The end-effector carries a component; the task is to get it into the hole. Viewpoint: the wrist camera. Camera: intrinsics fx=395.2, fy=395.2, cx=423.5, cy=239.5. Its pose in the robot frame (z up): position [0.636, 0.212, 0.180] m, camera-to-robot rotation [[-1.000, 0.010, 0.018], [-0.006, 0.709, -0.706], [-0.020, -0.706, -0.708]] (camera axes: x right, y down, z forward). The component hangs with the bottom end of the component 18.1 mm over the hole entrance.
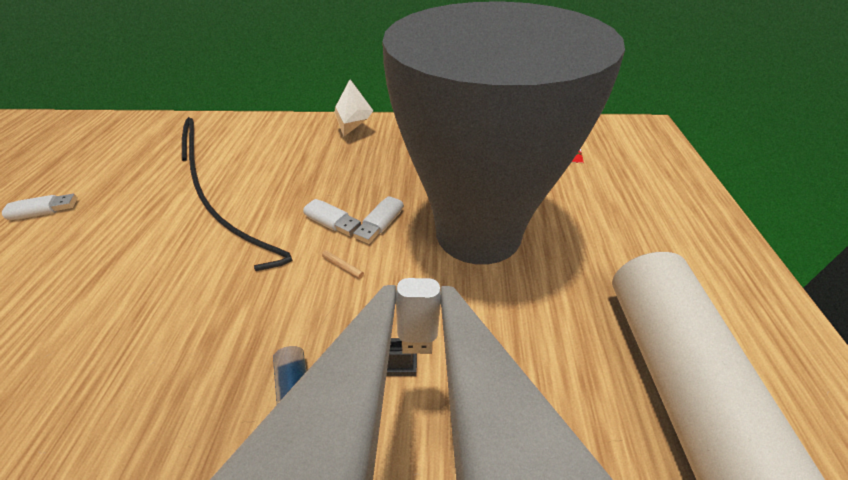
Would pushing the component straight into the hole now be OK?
No. Swing the component's top 2.4° to the left, pivoting on its lower end. Move the component 0.99 cm to the left and 1.31 cm away from the viewer. Then slide it straight in.
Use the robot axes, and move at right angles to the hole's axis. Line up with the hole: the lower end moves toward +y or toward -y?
-y
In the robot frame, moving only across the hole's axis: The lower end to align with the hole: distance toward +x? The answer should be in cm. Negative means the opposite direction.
1.16
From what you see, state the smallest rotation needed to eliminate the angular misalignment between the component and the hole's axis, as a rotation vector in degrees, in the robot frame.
[0, 2, 0]
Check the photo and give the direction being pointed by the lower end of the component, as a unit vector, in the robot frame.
[0.04, 0.00, -1.00]
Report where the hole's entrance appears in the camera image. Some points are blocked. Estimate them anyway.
(393, 346)
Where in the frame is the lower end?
(417, 348)
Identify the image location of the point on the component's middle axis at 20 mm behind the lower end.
(417, 321)
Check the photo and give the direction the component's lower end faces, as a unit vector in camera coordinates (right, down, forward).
[-0.02, 0.71, 0.71]
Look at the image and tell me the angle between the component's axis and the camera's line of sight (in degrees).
29.4
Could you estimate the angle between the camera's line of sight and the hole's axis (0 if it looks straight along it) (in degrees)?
30.3
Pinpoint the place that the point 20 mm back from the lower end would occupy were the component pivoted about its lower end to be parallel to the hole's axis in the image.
(415, 321)
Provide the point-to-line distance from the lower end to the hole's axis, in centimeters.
1.64
